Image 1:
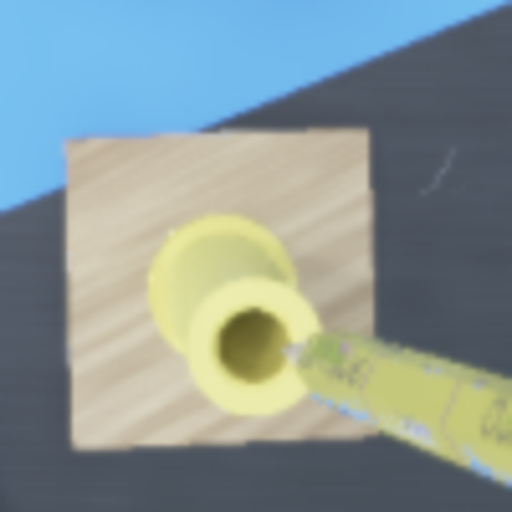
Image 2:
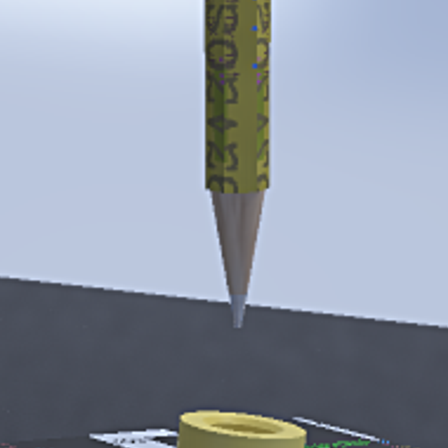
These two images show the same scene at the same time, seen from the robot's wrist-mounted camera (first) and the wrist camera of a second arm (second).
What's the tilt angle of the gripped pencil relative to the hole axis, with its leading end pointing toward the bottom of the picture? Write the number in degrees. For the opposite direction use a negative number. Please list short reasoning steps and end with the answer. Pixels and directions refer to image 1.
Leading end at [288, 350]
50 mm back along its center line: [442, 406]
If it were straight, that would be at [364, 469]
The difference has a component of 60.3 px toward the top of the picture
At about 12.3 px/mm, that's 60.3 / 12.3 = 4.9 mm
Its back end leans asin(4.9 / 50) = 6° that way, so its leading end points toward the bottom of the picture
Final answer: 6

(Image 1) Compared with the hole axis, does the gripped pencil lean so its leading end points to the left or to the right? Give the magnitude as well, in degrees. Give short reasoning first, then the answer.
Leading end at [288, 350]
50 mm back along its center line: [442, 406]
If it were straight, that would be at [364, 469]
The difference has a component of 79.4 px to the right
At about 12.06 px/mm, that's 79.4 / 12.06 = 6.6 mm
Its back end leans asin(6.6 / 50) = 8° that way, so its leading end points to the left
Final answer: left, 8°
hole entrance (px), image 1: [254, 347]
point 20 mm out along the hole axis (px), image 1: [276, 385]
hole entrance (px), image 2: [243, 424]
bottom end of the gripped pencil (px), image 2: [237, 326]
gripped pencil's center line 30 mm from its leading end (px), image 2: [237, 65]
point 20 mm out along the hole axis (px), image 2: [264, 258]
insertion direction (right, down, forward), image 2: [-0.11, 0.97, 0.19]
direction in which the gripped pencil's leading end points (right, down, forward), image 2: [0.02, 0.96, 0.29]
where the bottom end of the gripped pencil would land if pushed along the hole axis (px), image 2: [225, 425]
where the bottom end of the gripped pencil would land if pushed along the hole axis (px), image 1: [274, 329]
